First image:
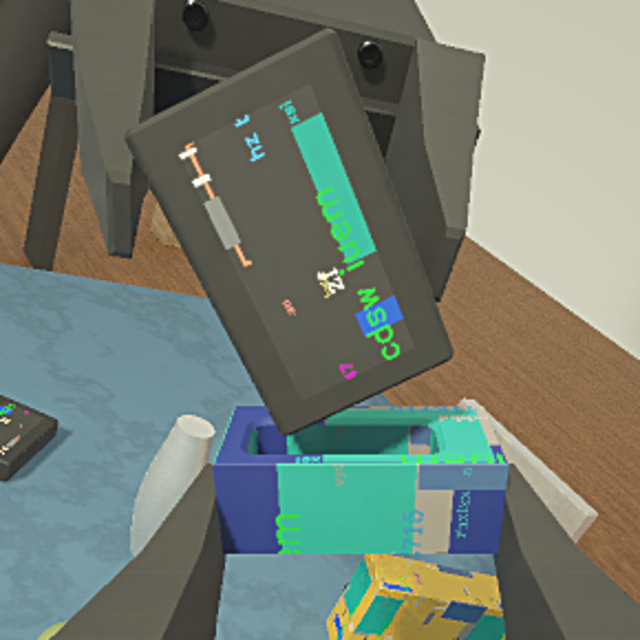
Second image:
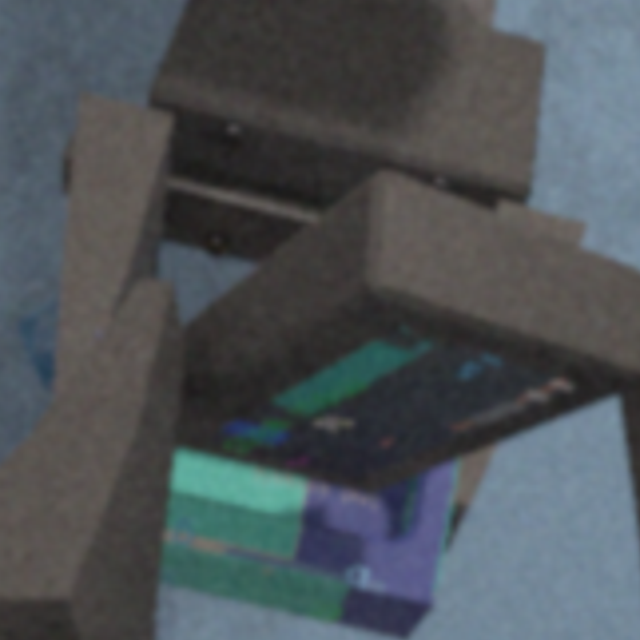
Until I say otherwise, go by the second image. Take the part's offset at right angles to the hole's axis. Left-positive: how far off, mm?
3.8 mm

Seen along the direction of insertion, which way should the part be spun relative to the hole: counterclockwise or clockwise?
It should be spun clockwise.

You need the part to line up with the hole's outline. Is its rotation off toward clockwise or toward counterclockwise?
It's off toward counterclockwise.

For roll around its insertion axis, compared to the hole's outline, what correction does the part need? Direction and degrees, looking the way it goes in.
Clockwise 9°

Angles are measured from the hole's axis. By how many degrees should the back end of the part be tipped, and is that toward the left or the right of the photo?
23°, toward the left.

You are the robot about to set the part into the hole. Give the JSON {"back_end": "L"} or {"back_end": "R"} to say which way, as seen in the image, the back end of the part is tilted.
{"back_end": "R"}

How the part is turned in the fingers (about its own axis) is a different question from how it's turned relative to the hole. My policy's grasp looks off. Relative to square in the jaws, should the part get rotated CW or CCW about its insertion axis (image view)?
CCW

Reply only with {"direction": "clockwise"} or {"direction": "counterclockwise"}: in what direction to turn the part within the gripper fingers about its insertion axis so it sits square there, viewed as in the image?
{"direction": "counterclockwise"}

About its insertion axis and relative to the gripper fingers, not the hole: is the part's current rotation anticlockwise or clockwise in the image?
clockwise
